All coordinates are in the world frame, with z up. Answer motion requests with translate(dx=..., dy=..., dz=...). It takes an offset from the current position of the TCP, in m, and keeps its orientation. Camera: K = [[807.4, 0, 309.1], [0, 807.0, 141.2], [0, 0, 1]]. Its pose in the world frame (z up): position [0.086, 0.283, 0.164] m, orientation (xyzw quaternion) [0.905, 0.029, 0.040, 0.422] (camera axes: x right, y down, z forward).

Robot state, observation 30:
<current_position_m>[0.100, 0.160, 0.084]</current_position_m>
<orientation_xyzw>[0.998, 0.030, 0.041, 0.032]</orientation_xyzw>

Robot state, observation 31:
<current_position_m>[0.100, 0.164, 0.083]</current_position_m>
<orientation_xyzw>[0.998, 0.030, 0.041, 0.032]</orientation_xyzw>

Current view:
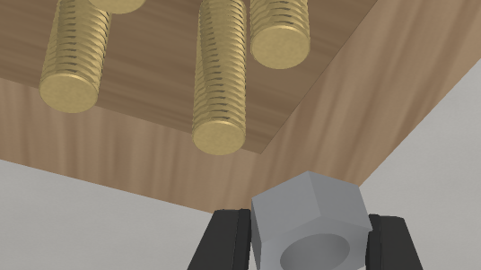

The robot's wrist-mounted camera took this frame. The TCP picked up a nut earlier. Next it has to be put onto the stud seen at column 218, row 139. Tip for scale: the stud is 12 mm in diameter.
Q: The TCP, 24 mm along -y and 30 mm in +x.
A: translate(dx=0.030, dy=-0.024, dz=0.000)
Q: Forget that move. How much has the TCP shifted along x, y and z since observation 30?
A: [0.000, 0.004, -0.001]
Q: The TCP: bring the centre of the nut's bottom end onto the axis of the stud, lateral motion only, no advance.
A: translate(dx=-0.016, dy=-0.015, dz=0.000)
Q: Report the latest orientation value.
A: [0.998, 0.030, 0.041, 0.032]
